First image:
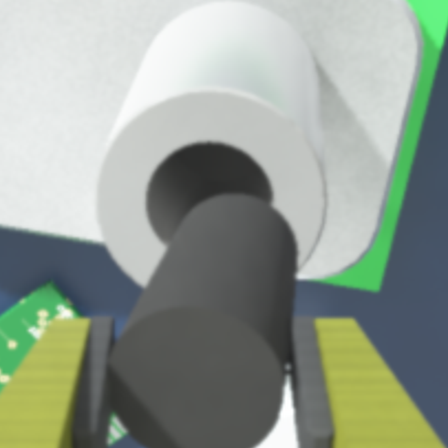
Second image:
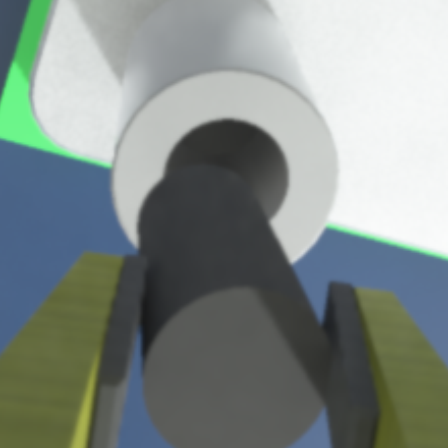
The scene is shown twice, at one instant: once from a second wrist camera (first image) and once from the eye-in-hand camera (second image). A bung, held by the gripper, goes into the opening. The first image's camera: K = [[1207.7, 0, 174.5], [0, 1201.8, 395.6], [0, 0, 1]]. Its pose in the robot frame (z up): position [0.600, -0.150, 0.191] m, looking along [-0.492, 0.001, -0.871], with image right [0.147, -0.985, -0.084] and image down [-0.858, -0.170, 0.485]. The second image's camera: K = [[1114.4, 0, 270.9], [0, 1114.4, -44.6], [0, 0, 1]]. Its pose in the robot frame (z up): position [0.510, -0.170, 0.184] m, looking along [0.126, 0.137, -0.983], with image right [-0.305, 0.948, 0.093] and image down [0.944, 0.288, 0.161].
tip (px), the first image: (235, 253)
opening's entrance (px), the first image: (209, 204)
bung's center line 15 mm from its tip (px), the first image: (216, 315)
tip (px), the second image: (199, 223)
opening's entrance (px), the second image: (226, 179)
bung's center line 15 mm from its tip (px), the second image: (217, 291)
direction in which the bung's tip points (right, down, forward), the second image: [-0.17, -0.17, 0.97]
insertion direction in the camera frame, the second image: [-0.09, -0.16, 0.98]
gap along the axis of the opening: 14.1 mm
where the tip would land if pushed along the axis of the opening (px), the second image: (195, 174)
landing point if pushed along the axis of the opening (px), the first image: (241, 205)
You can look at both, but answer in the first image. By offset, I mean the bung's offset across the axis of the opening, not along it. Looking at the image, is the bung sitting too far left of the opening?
No
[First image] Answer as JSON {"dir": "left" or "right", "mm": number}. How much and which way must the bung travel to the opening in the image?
{"dir": "left", "mm": 3.5}
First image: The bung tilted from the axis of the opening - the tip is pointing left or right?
right
